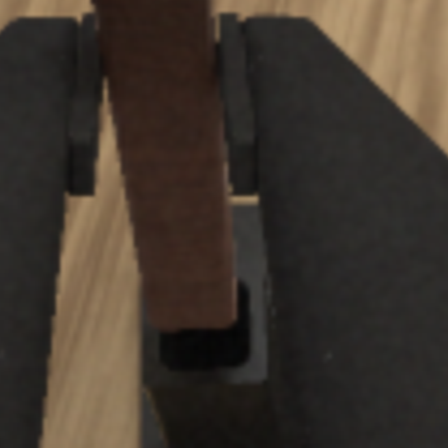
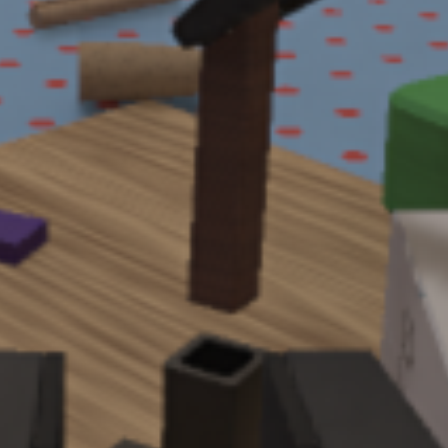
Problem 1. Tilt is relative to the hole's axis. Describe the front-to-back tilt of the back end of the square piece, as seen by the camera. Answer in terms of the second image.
Leaning away from the camera
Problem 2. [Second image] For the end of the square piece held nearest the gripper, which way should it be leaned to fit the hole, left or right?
left
